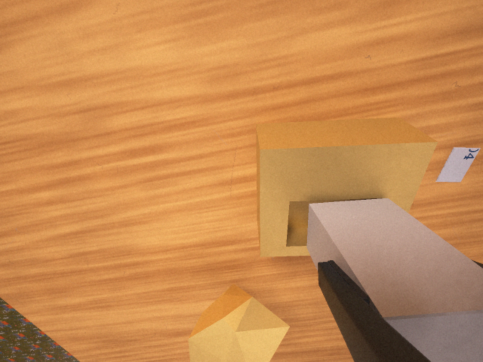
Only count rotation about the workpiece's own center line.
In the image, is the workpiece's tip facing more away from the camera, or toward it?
Away
